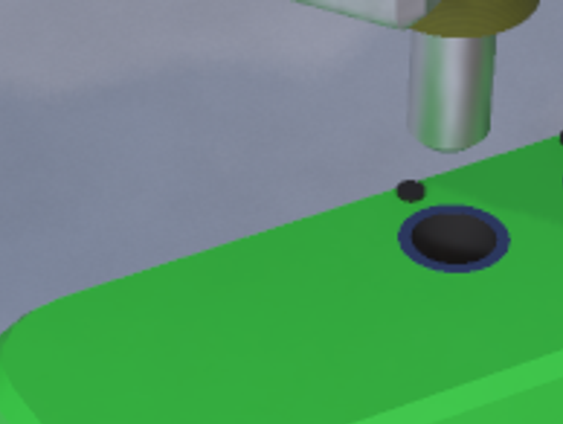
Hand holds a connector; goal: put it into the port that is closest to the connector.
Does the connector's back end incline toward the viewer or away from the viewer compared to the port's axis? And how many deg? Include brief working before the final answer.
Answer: Lower end at (447, 135)
10 mm back along its center line: (455, 3)
If it were straight, that would be at (455, 3)
The difference has a component of 0.0 px toward the viewer
At about 8.83 px/mm, that's 0.0 / 8.83 = 0.0 mm
Its back end leans asin(0.0 / 10) = 0° that way
Final answer: 0°
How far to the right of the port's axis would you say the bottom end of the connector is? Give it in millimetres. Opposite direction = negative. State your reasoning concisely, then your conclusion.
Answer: Lower end at (447, 135), port at (454, 238)
Gap along the axis ≈ 8.1 mm
Pushed straight in, it lands at (441, 235)
Its miss has a component of 12.8 px to the left
Scale that way ≈ 14.9 px/mm
Offset = 12.8 / 14.9 = 0.9 mm
Final answer: -0.9
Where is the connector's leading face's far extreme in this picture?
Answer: (448, 118)
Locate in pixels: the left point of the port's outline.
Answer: (411, 236)
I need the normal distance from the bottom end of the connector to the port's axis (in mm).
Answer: 0.9 mm
